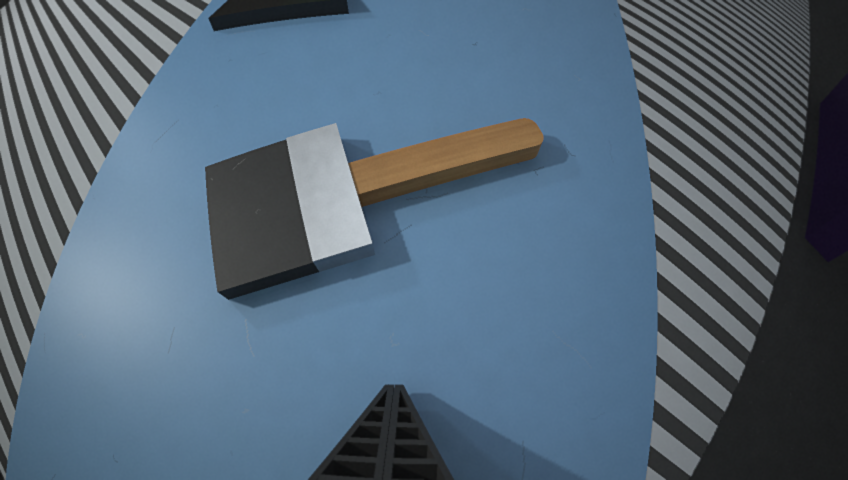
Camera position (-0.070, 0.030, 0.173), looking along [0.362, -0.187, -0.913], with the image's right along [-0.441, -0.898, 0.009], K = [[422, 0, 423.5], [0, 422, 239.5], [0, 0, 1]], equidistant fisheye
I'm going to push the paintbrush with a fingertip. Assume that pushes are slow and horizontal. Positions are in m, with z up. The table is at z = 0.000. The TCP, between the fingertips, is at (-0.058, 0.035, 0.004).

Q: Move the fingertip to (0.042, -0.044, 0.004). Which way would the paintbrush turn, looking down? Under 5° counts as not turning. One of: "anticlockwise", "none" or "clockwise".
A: anticlockwise
